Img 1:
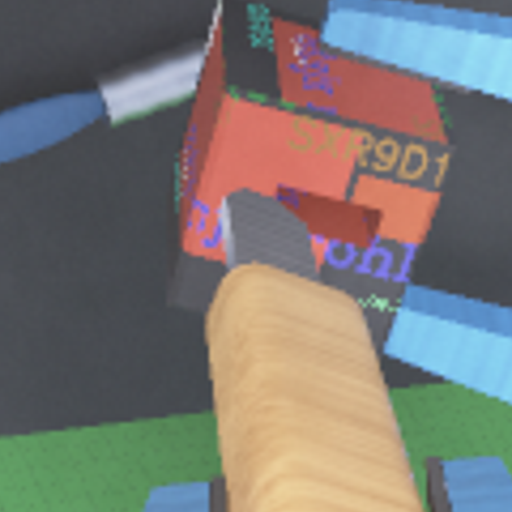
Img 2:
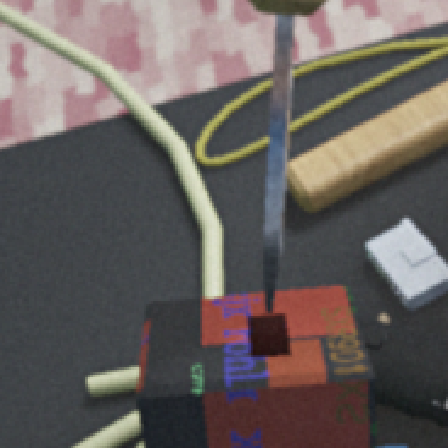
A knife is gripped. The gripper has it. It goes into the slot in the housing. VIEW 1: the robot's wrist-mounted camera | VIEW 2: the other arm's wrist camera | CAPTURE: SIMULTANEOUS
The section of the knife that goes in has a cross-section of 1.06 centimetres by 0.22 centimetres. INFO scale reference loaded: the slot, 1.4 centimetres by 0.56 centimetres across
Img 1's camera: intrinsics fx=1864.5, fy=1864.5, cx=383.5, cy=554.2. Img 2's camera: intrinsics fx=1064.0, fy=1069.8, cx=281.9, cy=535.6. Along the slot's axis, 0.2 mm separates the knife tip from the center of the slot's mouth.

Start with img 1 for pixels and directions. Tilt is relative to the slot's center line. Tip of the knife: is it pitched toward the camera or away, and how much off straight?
Away, 6°
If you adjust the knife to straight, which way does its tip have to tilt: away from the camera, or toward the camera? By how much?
Toward the camera, 6 degrees
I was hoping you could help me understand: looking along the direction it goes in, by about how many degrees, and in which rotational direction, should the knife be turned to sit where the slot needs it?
6° counterclockwise
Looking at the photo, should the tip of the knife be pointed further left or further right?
It should be pointed further right.
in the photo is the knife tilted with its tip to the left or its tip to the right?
left
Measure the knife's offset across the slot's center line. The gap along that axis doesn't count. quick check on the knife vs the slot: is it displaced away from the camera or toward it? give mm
toward the camera, 4.0 mm
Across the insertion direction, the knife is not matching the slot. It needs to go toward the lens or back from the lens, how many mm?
Back from the lens, 4.0 mm.
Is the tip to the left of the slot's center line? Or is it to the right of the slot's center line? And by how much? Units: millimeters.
Left, 8.0 mm
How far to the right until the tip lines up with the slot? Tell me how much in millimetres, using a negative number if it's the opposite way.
8.0
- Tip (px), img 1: (258, 196)
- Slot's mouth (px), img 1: (325, 217)
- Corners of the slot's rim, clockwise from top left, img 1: (278, 184), (384, 211), (371, 249), (266, 223)
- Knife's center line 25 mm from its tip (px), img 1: (273, 268)
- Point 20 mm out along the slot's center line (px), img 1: (337, 293)
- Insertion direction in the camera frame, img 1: [-0.09, -0.59, 0.80]
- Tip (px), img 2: (269, 307)
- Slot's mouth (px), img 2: (268, 335)
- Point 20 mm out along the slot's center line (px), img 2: (257, 190)
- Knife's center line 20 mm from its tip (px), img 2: (277, 167)
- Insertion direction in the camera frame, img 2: [0.06, 0.81, 0.58]
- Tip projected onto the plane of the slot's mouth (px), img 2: (269, 308)
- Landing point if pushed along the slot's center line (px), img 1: (258, 195)
